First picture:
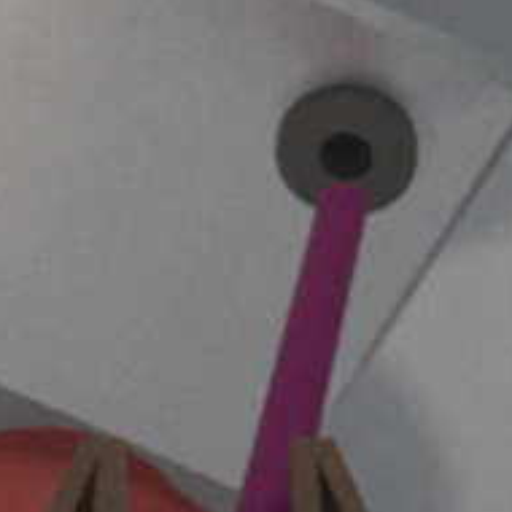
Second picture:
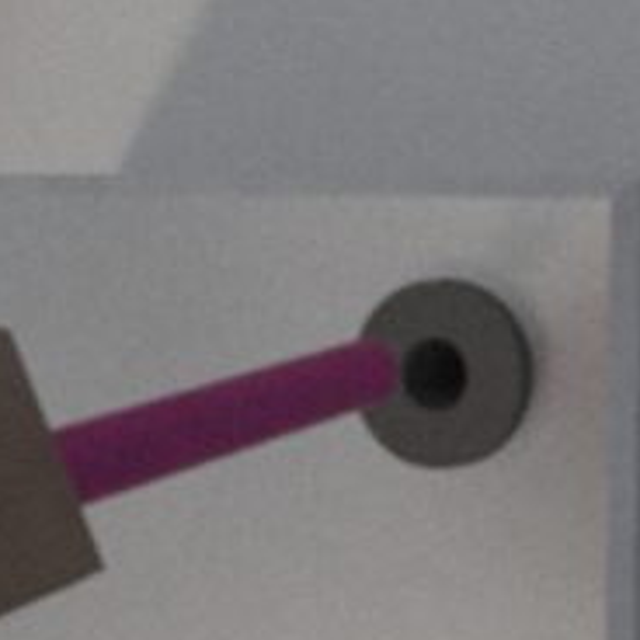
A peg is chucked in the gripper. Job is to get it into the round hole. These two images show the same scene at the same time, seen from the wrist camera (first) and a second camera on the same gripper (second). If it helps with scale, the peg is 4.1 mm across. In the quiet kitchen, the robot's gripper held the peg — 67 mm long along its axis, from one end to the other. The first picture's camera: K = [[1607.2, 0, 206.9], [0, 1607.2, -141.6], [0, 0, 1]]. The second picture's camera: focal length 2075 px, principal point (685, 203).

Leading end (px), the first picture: (343, 202)
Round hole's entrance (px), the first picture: (346, 156)
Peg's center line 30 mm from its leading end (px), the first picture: (272, 494)
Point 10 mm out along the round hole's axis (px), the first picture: (342, 225)
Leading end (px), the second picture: (369, 371)
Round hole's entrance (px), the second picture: (434, 374)
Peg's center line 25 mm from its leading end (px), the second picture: (87, 461)
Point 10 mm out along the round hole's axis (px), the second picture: (356, 385)
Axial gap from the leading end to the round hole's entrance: 8.0 mm
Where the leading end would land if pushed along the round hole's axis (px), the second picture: (430, 363)
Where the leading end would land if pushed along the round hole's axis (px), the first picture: (346, 148)
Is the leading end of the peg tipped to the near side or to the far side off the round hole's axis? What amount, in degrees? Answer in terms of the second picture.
Near side, 5°
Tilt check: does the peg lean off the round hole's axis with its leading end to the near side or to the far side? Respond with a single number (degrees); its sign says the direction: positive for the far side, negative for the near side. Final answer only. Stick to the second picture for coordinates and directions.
-5
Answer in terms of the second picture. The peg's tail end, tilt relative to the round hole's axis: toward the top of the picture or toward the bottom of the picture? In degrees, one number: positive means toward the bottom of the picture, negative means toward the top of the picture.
6
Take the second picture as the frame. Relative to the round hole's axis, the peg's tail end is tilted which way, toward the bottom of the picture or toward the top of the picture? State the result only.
Down
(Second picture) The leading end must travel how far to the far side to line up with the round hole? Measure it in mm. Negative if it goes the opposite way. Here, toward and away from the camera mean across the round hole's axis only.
-0.2
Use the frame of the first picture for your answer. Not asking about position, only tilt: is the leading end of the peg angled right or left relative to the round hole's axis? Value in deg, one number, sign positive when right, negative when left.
7
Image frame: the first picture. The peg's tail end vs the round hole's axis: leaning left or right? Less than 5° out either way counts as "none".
Left
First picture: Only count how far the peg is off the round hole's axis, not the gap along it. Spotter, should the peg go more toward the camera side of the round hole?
No
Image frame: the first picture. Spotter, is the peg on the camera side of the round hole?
Yes
